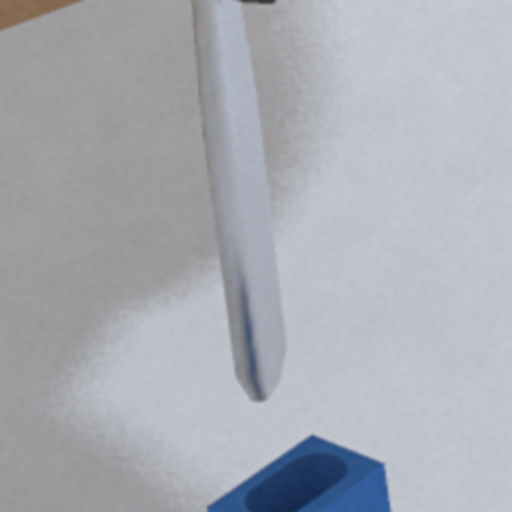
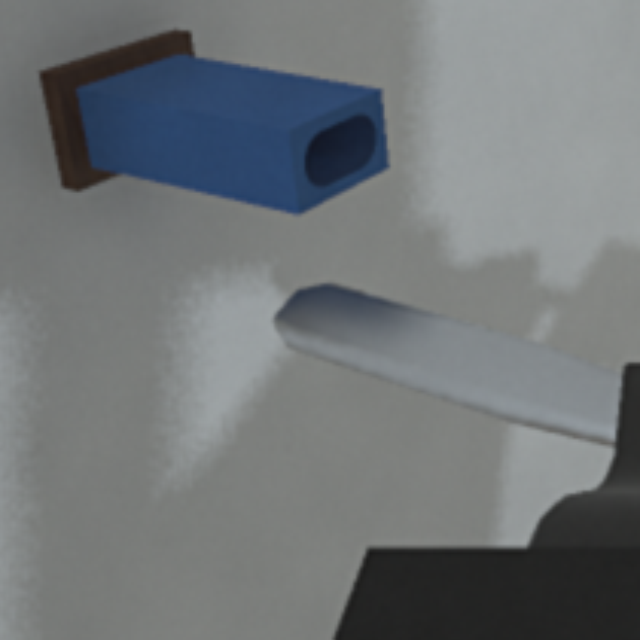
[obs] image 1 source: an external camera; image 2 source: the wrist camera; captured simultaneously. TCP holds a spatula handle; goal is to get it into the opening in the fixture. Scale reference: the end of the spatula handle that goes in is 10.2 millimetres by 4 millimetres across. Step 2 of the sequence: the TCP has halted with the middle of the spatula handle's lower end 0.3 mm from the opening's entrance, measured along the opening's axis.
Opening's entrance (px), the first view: [296, 484]
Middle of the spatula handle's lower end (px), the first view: [265, 389]
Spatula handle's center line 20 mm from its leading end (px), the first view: [246, 242]
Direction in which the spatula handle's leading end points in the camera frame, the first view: [-0.01, 0.83, 0.55]
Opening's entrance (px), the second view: [341, 150]
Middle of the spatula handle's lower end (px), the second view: [289, 308]
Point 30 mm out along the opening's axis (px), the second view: [537, 189]
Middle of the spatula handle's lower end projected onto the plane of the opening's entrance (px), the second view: [288, 308]
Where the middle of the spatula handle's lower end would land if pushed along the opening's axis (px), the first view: [265, 391]
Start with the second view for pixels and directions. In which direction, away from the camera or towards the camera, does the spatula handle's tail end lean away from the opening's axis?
Towards
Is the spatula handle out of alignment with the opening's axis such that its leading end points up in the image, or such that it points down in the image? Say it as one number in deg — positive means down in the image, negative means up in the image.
-1
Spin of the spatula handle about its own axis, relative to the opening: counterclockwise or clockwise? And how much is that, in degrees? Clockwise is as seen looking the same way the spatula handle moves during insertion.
23 deg counterclockwise
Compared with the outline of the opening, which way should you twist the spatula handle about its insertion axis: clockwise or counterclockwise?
Twist it clockwise.
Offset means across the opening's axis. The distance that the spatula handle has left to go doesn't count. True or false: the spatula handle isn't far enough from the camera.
True
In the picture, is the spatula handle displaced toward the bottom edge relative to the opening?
Yes
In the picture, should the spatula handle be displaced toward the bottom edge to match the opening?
No
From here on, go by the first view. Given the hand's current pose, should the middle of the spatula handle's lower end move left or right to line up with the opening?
Right
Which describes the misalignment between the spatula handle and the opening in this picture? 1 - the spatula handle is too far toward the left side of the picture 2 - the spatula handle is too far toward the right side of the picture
1
